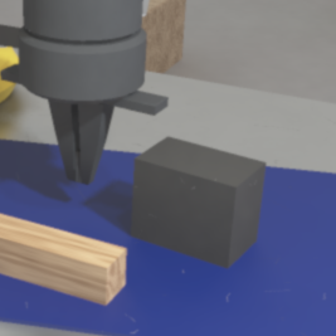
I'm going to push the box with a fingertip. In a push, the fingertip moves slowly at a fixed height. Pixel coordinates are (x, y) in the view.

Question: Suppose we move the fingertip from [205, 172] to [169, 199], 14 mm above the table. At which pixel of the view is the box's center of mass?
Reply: [196, 200]

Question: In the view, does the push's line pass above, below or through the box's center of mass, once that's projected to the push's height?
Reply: Above it

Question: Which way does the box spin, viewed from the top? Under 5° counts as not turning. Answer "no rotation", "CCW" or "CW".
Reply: CCW
